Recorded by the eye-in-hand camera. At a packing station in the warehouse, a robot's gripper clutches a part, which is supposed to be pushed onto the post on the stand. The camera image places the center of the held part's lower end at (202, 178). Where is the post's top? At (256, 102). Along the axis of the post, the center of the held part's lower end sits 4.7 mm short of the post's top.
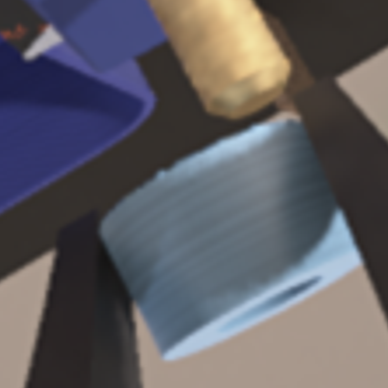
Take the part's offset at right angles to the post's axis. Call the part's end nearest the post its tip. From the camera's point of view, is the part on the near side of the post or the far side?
The near side.
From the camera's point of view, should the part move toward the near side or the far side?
Toward the far side.
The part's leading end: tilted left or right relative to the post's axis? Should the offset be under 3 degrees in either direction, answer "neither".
neither
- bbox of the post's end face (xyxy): [229, 86, 283, 118]
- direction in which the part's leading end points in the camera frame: [-0.43, -0.82, 0.37]
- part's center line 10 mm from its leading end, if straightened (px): (255, 277)
